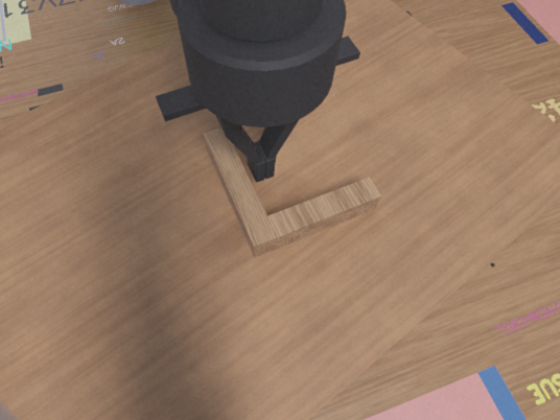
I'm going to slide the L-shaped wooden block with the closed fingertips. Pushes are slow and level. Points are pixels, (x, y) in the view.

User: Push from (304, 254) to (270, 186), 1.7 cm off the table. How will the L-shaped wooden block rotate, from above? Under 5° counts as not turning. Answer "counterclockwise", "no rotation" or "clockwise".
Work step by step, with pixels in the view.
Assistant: In the view, it goes mostly up.
The center of mass is at (275, 199).
The push's line passes through the center of mass.
Pushing up, through the center of mass, slides it with almost no turn.
Answer: no rotation
